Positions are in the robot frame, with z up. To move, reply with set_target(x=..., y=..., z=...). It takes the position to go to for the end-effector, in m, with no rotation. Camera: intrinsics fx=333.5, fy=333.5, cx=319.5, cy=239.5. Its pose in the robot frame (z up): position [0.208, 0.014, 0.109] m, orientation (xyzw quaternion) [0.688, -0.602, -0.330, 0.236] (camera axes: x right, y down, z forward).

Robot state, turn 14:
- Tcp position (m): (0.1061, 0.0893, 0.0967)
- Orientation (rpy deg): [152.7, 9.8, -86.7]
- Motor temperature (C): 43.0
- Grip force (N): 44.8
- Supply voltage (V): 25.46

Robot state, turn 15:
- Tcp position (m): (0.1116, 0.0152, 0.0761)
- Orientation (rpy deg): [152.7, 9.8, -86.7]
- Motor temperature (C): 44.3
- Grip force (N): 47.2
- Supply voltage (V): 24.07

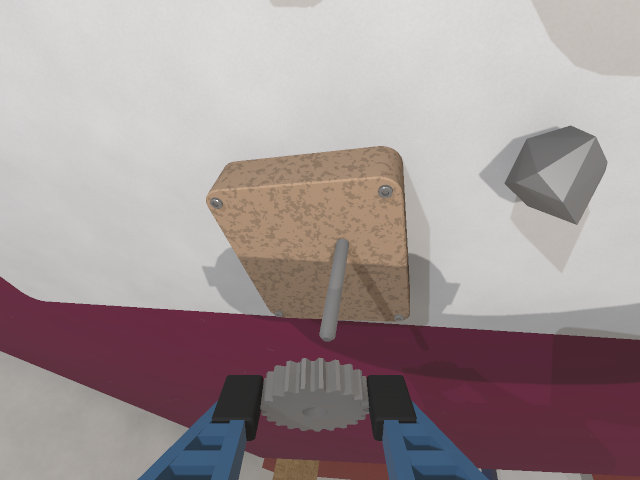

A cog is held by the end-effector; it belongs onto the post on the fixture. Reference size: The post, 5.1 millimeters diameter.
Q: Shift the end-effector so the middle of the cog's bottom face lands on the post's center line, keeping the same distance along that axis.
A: set_target(x=0.1119, y=0.0141, z=0.0761)
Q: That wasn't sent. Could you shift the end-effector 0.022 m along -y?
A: set_target(x=0.1116, y=-0.0068, z=0.0761)
